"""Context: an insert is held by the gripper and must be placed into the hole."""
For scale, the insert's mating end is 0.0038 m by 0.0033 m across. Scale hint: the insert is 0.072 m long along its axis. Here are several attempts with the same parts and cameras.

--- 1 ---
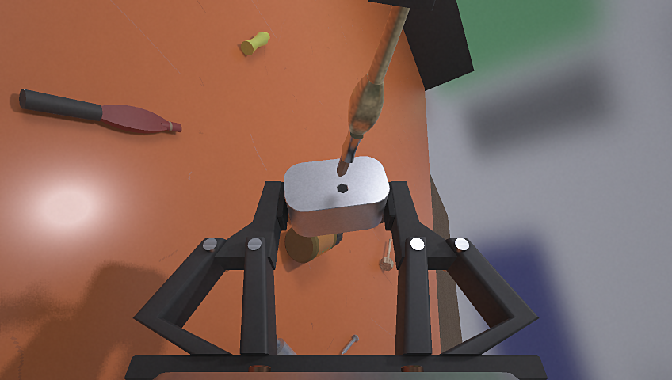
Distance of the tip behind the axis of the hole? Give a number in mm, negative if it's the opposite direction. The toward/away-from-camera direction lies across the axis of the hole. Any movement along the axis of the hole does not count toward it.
0.8

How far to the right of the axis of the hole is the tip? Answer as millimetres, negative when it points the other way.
-1.1

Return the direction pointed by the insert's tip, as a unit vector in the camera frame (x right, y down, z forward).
[-0.22, 0.60, 0.77]

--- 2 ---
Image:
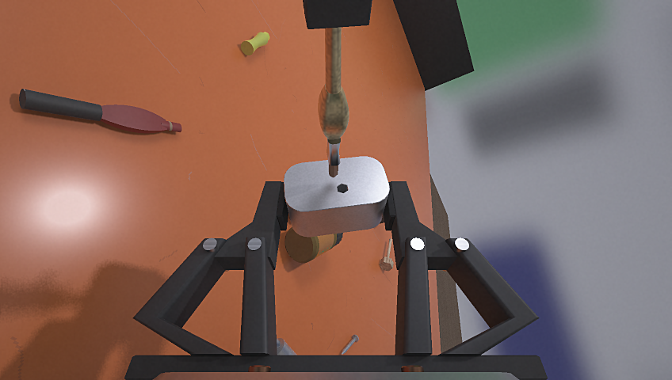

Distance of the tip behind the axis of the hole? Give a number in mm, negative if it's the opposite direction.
3.6

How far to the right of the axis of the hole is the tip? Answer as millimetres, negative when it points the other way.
-3.5

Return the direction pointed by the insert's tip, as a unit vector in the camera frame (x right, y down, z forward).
[-0.01, 0.57, 0.82]

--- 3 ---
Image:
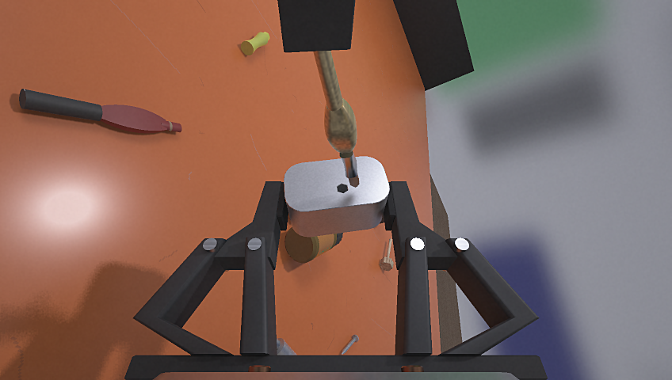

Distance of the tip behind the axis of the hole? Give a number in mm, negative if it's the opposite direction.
-0.8

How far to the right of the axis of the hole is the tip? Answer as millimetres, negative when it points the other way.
4.7

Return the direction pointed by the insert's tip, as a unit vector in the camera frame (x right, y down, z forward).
[0.19, 0.53, 0.83]

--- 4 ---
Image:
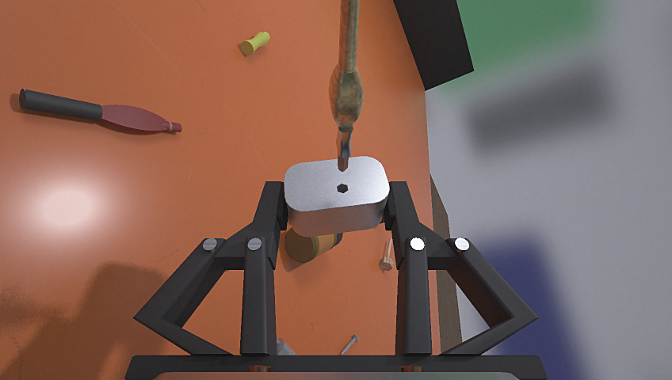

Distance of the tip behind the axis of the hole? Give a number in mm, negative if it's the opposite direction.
0.0

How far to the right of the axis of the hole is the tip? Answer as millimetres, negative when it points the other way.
-0.2

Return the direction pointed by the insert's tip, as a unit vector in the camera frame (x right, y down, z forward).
[-0.01, 0.58, 0.81]

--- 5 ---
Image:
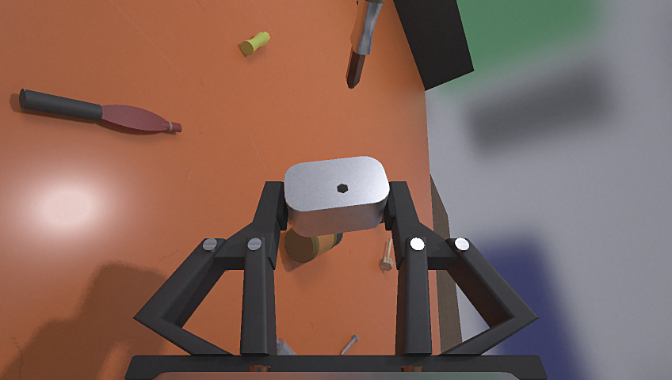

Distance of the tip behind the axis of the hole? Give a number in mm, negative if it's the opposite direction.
2.7

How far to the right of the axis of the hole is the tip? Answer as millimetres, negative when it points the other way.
1.1

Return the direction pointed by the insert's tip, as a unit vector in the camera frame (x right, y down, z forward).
[-0.15, 0.60, 0.79]

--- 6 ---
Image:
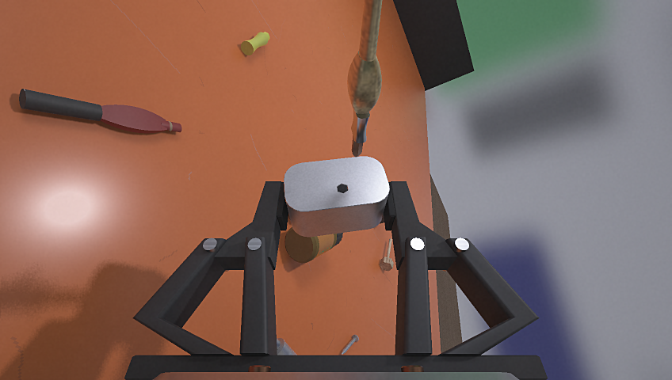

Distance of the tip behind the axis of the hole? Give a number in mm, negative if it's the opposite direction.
7.6

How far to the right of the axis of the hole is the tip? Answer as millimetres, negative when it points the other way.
4.3

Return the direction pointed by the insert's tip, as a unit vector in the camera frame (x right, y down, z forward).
[-0.01, 0.55, 0.83]

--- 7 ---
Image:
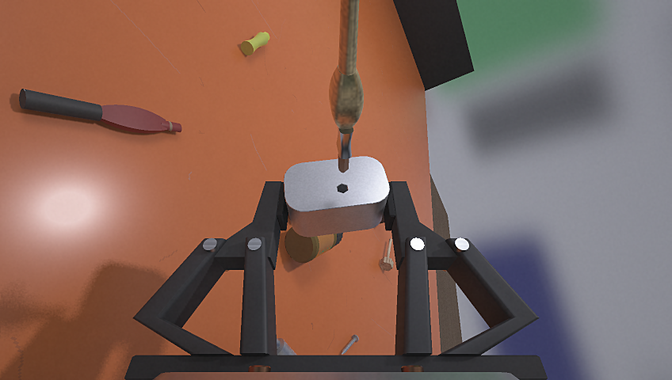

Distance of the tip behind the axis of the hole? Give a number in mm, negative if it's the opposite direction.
0.0

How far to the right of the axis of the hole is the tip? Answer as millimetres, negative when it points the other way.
0.0

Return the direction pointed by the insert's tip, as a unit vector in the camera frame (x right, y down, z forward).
[-0.01, 0.58, 0.81]

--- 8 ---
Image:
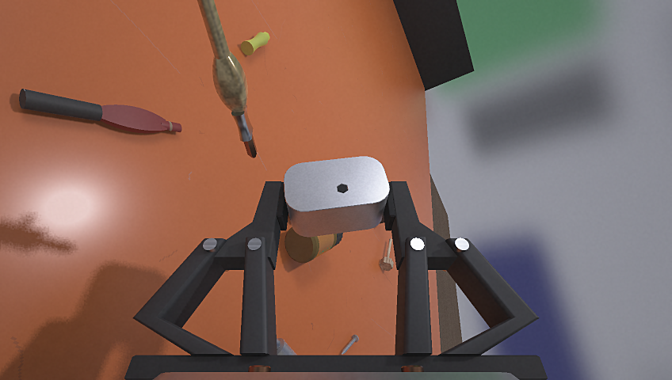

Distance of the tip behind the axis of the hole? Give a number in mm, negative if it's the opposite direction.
16.6

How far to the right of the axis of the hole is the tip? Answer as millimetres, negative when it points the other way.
-30.7

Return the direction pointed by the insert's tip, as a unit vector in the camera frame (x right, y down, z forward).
[0.01, 0.64, 0.77]
